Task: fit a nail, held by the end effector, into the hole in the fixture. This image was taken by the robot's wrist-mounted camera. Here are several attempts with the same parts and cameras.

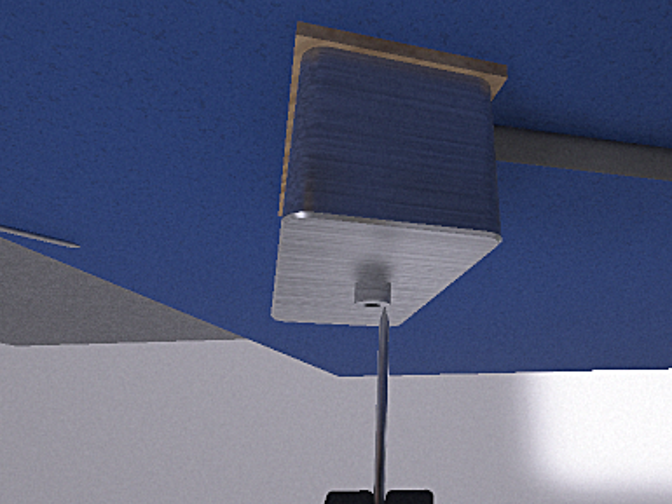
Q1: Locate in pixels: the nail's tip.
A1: (384, 307)

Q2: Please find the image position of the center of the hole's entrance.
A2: (372, 305)

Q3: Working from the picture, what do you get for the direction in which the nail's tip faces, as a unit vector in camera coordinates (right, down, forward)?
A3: [-0.01, -0.91, 0.40]

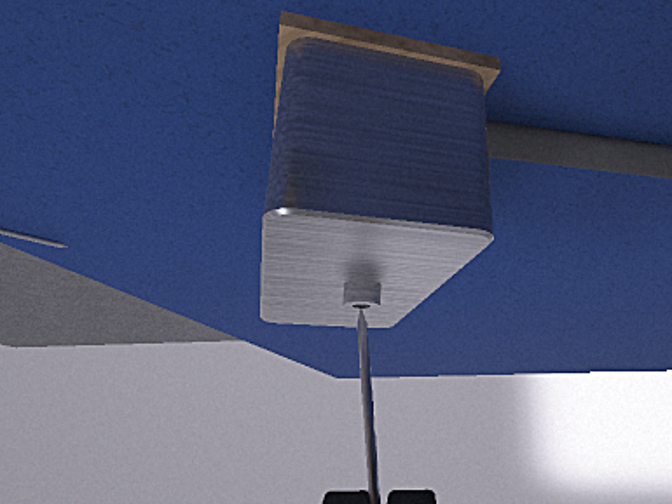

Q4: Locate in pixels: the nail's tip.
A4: (360, 308)

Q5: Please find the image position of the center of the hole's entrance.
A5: (361, 306)

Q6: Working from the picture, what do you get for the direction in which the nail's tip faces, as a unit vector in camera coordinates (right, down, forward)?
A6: [-0.13, -0.91, 0.40]

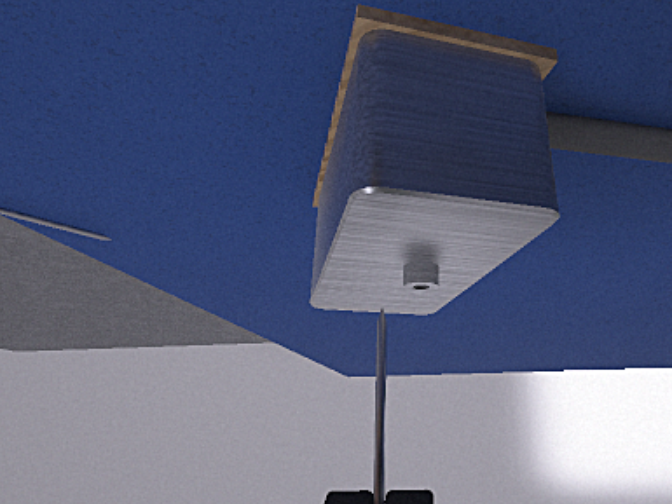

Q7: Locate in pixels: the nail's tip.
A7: (382, 307)

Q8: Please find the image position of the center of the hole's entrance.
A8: (421, 287)

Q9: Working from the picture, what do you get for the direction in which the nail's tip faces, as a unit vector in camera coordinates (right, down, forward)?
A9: [-0.02, -0.91, 0.42]

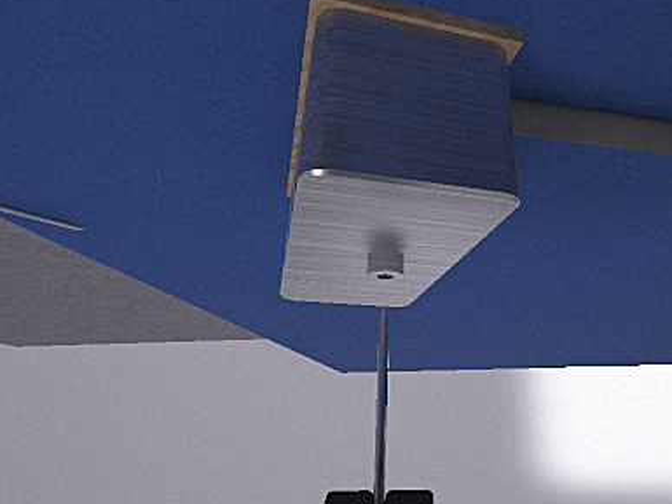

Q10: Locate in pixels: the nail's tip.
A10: (384, 307)

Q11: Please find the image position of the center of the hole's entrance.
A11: (385, 276)

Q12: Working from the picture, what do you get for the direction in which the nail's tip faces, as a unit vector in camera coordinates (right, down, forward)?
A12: [-0.01, -0.91, 0.41]

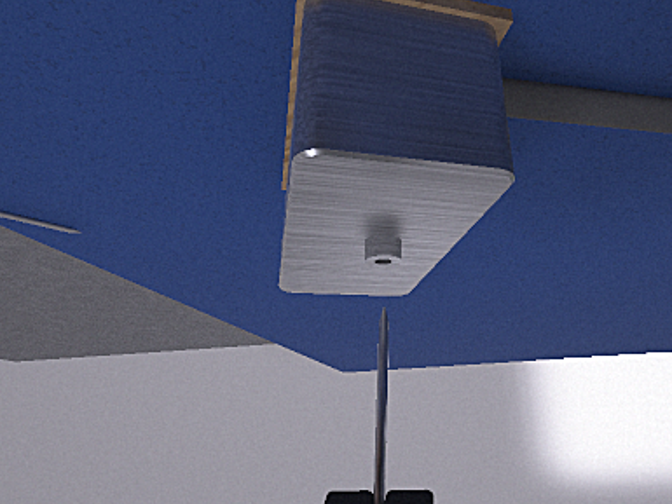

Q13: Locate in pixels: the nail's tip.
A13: (384, 307)

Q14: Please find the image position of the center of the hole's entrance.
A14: (383, 261)

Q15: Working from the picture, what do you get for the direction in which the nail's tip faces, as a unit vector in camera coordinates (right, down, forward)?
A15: [-0.01, -0.91, 0.41]

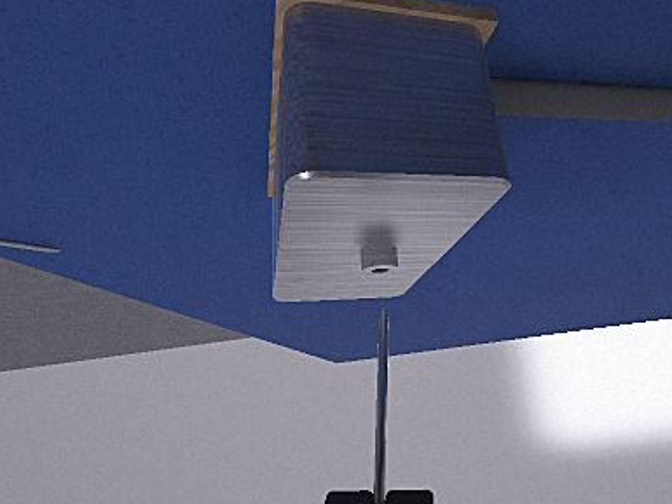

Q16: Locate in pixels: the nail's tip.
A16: (384, 307)

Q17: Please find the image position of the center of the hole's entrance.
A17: (380, 270)

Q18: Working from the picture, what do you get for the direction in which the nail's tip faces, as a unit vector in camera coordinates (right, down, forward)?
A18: [-0.01, -0.91, 0.41]

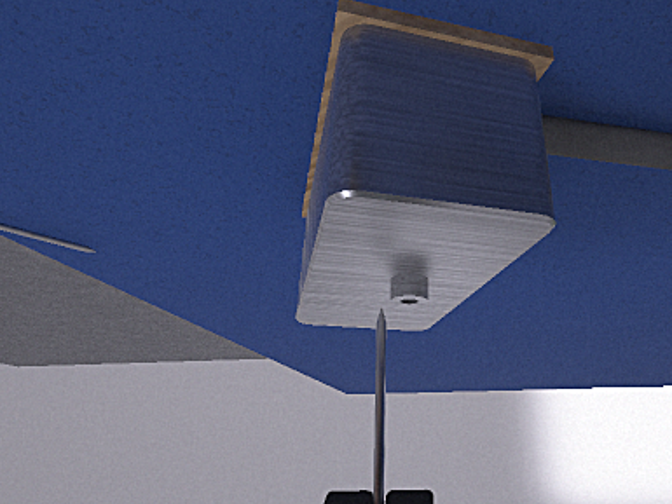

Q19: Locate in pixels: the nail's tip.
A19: (381, 308)

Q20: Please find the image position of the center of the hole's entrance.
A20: (409, 301)

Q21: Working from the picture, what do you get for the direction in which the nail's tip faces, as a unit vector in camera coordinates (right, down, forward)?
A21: [-0.03, -0.90, 0.44]

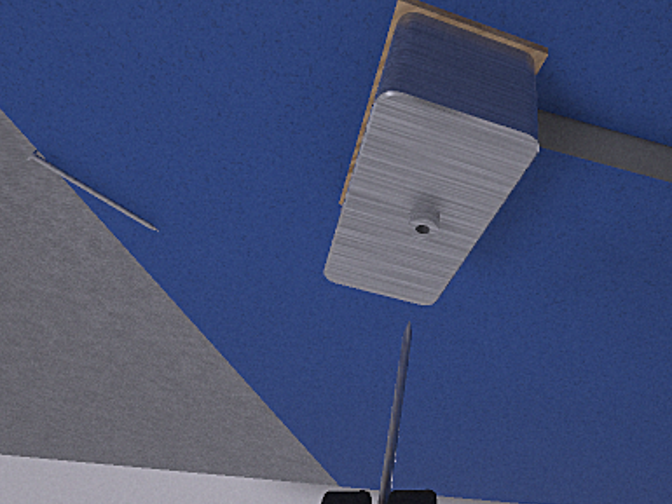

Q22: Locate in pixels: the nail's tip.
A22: (409, 321)

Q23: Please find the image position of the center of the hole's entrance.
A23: (422, 229)

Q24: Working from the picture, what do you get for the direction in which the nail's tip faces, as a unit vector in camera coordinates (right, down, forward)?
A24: [0.10, -0.75, 0.65]
